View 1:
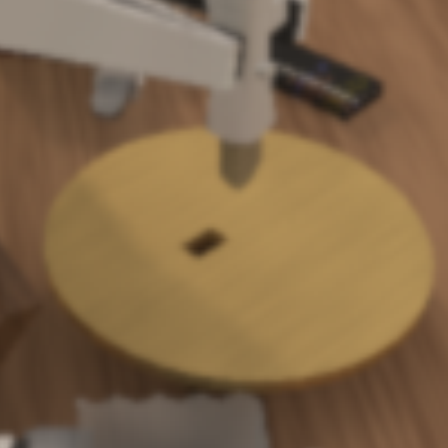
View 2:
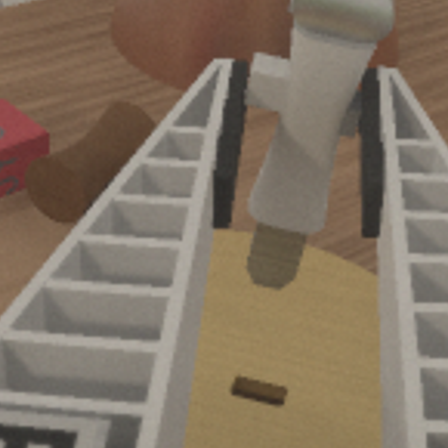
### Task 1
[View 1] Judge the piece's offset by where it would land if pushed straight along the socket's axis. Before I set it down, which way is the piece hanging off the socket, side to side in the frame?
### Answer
Right
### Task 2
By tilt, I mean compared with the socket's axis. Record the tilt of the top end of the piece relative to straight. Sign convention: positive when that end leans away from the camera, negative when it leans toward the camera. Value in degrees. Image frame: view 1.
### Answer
-5°
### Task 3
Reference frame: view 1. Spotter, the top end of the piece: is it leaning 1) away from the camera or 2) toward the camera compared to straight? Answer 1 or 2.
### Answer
2
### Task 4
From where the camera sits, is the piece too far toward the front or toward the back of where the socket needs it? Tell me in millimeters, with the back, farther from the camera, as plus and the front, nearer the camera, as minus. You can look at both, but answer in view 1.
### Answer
-2.5 mm
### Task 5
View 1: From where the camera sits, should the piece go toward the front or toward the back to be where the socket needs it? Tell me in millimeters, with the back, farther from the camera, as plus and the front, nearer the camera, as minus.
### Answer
+2.5 mm
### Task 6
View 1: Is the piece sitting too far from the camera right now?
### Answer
No
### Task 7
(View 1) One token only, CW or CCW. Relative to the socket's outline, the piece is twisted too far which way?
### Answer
CCW
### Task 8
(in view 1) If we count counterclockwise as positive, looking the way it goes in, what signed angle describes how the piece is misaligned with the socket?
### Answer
9°
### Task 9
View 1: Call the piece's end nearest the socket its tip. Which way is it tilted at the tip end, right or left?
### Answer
right
